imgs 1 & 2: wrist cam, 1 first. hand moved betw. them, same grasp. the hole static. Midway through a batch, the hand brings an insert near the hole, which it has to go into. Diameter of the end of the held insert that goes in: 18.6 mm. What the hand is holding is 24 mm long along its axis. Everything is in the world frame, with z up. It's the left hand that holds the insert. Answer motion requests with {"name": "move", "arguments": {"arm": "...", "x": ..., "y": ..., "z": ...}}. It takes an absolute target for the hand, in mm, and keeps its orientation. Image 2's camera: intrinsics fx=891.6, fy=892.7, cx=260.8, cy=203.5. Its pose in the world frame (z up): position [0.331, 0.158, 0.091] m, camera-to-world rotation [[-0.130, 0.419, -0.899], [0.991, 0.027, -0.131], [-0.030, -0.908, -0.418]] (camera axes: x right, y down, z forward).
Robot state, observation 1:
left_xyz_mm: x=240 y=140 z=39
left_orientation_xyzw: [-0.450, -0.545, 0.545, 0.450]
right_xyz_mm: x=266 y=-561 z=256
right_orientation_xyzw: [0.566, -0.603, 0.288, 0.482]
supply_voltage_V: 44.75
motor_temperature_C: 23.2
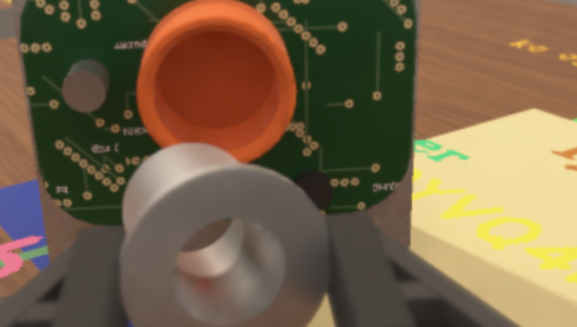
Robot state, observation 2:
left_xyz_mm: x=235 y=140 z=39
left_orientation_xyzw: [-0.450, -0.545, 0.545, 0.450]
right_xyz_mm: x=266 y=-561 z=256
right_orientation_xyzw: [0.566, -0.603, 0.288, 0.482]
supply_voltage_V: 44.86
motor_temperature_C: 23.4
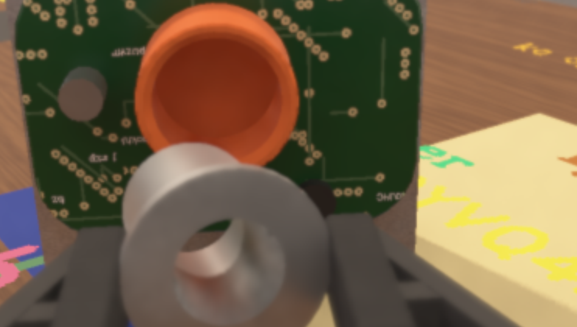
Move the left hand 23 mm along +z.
{"name": "move", "arguments": {"arm": "left", "x": 235, "y": 140, "z": 62}}
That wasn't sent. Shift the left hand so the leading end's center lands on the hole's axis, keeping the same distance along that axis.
{"name": "move", "arguments": {"arm": "left", "x": 234, "y": 144, "z": 46}}
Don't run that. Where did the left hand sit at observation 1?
x=240 y=140 z=39
